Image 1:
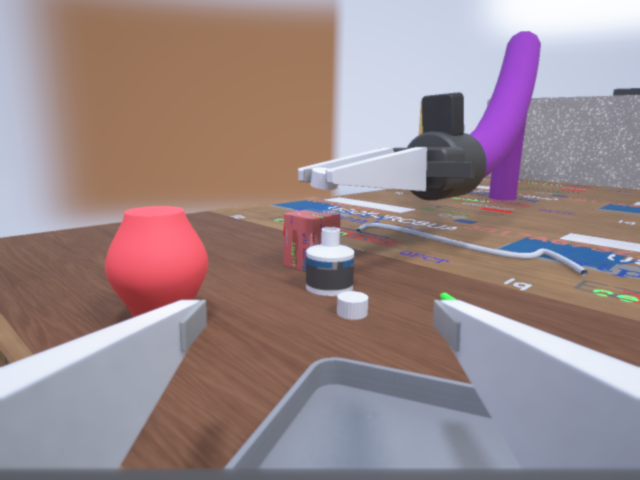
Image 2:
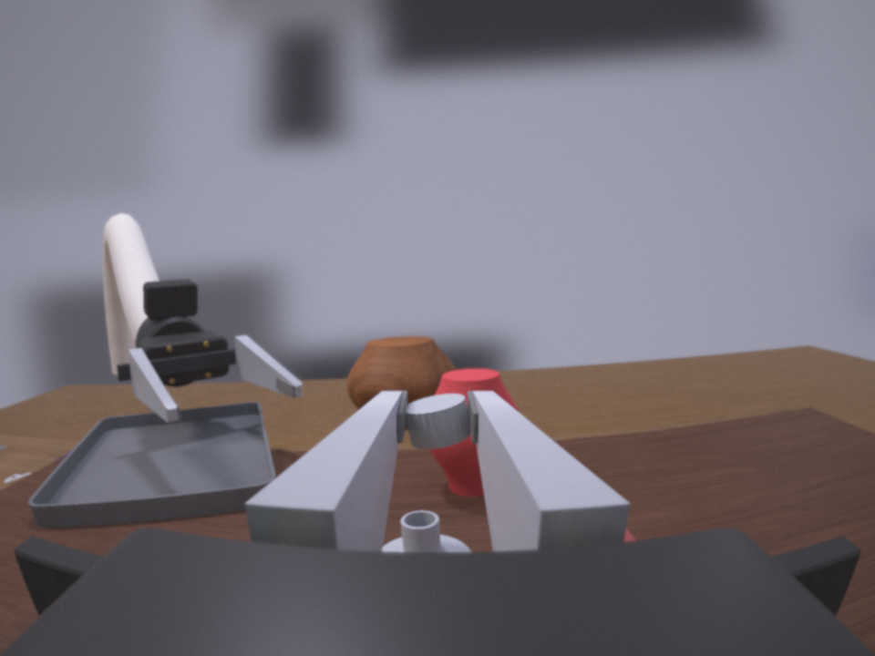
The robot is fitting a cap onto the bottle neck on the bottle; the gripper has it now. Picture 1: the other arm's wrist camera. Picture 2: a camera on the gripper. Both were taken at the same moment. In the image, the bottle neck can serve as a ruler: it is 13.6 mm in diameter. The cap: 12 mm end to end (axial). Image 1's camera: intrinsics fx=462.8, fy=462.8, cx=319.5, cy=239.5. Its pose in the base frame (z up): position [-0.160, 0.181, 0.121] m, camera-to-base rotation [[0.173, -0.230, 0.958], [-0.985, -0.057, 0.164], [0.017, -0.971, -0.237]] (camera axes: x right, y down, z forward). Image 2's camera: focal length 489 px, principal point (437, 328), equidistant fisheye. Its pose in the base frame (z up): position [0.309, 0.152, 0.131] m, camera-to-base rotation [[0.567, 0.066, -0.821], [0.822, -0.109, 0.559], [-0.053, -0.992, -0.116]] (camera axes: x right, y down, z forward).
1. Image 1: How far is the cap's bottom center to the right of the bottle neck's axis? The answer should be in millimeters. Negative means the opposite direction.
-6

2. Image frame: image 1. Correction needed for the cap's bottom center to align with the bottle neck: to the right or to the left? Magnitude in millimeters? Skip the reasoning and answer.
Right, 6 mm

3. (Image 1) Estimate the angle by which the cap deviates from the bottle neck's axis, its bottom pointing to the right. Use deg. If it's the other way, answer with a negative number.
-6

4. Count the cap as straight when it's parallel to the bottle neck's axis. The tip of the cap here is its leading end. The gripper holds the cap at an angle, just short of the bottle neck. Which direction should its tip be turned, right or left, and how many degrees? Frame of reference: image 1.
Right, 6 degrees

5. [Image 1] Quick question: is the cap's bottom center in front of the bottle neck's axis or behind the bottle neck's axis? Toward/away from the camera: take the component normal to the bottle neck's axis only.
Behind

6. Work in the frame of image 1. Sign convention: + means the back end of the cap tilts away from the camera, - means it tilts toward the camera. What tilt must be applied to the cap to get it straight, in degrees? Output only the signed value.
+6

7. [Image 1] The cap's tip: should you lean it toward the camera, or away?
toward

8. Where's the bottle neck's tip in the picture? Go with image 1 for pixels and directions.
(330, 229)

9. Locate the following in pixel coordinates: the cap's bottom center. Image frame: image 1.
(324, 186)

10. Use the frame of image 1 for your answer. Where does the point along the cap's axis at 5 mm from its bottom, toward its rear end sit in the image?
(324, 179)

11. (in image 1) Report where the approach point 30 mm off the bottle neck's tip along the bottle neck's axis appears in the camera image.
(331, 189)

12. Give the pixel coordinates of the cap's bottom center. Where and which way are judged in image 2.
(441, 437)

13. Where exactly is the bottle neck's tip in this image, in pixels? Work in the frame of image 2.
(419, 519)

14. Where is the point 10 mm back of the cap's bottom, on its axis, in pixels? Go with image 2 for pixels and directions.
(435, 408)

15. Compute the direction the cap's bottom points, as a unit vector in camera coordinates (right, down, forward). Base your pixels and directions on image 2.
[0.20, 0.97, 0.10]

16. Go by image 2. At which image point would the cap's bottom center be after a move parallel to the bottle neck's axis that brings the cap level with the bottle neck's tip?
(446, 519)

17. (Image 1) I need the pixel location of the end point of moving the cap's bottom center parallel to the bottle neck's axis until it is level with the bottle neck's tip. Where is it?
(323, 227)

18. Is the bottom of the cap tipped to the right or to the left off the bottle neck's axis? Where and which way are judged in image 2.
Right
